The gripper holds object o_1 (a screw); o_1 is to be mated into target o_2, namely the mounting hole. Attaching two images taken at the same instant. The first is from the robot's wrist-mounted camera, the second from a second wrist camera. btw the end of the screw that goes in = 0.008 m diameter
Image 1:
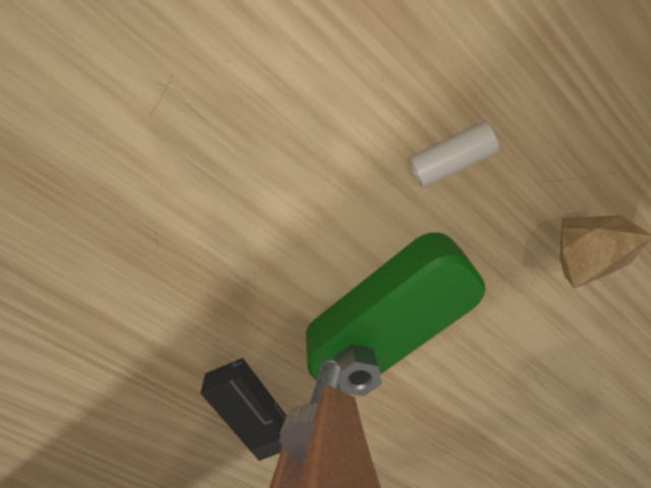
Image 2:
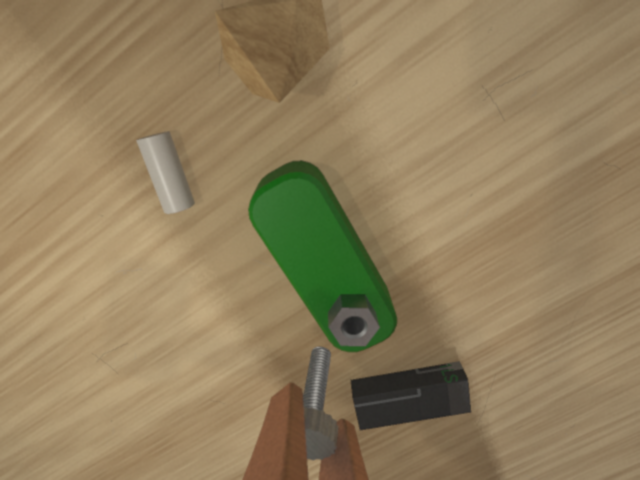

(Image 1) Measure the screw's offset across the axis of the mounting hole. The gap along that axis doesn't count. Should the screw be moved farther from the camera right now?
Yes

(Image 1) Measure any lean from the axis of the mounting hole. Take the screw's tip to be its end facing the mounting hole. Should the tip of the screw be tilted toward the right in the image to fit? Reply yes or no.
no

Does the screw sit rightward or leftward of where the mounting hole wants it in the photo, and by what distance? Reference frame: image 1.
Leftward, 10.3 mm

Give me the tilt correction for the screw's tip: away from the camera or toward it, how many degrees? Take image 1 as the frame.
Toward the camera, 7°

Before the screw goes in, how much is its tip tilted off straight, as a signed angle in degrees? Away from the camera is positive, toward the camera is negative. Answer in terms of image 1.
+7°

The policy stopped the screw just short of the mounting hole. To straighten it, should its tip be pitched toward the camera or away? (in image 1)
Its tip should be pitched toward the camera.
